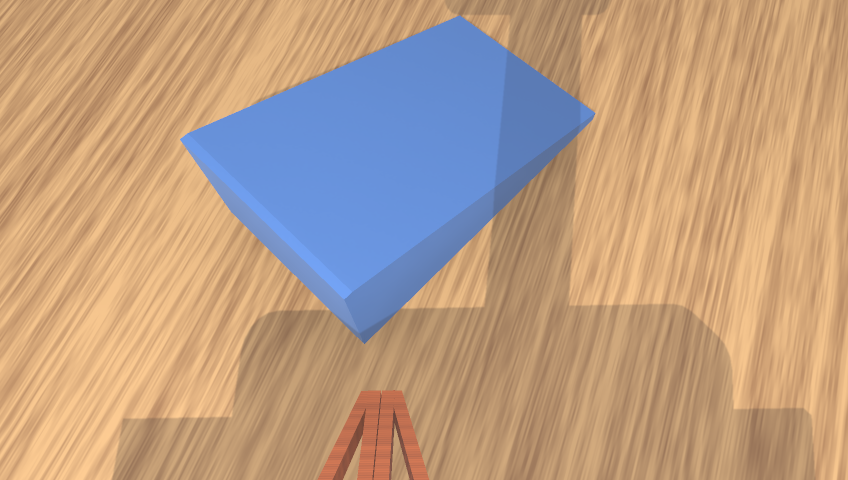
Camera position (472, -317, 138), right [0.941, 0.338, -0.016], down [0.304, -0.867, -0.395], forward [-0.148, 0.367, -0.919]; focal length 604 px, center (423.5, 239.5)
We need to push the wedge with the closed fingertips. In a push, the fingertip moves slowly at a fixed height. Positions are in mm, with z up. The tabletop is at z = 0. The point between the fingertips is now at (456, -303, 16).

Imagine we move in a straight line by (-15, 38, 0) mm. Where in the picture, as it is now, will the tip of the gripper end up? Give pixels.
(381, 212)

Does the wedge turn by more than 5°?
Yes

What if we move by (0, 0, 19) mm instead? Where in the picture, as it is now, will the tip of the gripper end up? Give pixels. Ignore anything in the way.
(373, 379)

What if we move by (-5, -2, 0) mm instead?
(356, 397)
